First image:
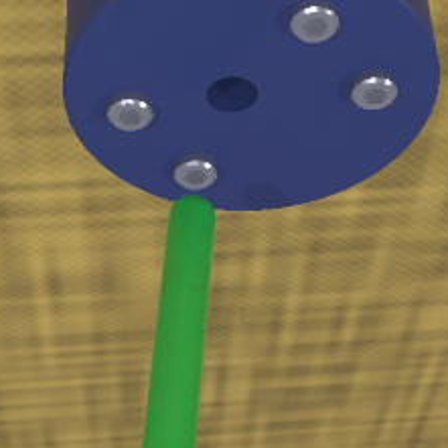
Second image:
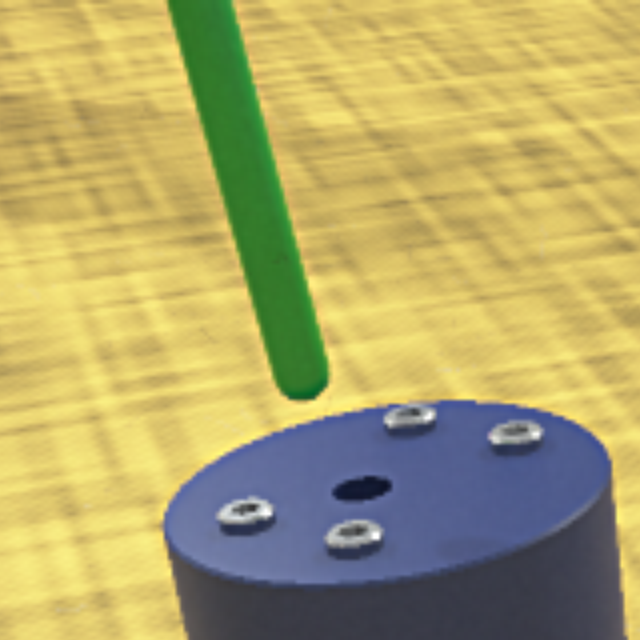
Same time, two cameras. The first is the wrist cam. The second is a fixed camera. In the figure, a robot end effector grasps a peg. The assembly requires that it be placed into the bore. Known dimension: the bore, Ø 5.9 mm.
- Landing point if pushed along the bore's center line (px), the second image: (329, 518)
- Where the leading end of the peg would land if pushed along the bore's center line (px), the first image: (192, 123)
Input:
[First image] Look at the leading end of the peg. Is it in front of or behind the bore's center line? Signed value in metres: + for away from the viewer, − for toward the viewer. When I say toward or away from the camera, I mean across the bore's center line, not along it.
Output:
0.0046
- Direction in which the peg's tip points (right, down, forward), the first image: [0.08, -0.78, 0.62]
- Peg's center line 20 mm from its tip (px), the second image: (247, 176)
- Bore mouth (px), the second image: (362, 489)
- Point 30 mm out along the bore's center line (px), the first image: (242, 313)
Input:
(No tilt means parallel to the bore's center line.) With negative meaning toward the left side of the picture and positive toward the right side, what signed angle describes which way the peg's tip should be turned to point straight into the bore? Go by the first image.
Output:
-6°
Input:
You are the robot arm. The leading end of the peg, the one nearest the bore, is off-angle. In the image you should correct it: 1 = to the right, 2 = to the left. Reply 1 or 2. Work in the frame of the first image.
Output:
2
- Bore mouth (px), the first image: (232, 94)
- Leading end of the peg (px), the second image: (308, 399)
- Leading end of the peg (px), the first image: (194, 200)
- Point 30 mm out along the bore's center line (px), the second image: (310, 165)
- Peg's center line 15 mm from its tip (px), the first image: (182, 311)
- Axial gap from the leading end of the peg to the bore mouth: 0.0115 m
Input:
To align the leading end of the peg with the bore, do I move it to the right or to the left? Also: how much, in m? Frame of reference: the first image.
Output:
0.0047 m right
